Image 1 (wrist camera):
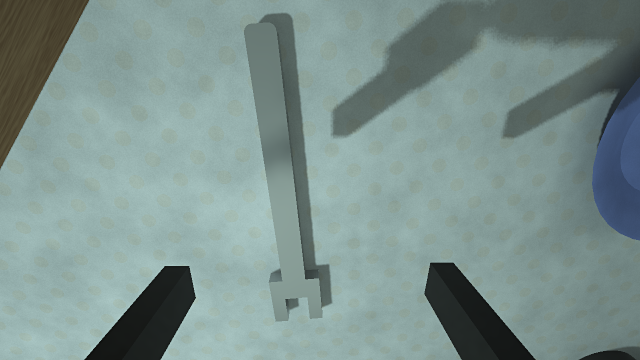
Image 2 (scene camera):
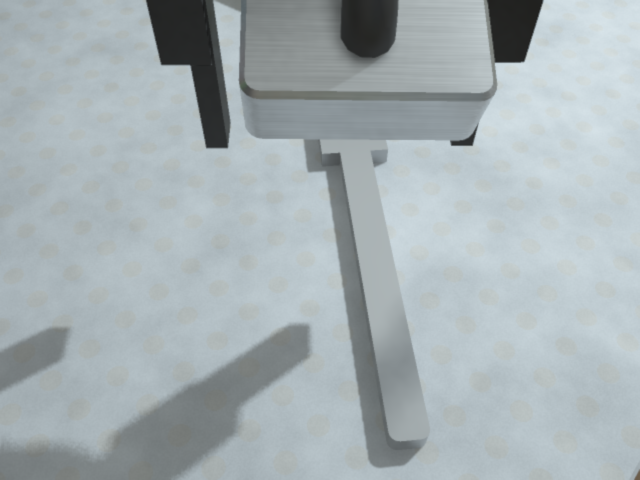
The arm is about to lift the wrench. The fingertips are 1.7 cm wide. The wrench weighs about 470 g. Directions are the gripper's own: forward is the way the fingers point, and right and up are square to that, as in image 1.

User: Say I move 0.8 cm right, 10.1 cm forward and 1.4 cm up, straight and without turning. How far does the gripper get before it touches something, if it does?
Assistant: About 9.2 cm

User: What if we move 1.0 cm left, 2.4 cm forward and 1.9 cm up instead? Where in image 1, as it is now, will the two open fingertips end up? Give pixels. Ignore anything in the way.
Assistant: [190, 214] and [392, 213]

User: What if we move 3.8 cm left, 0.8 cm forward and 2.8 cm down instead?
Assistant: [136, 313] and [338, 309]
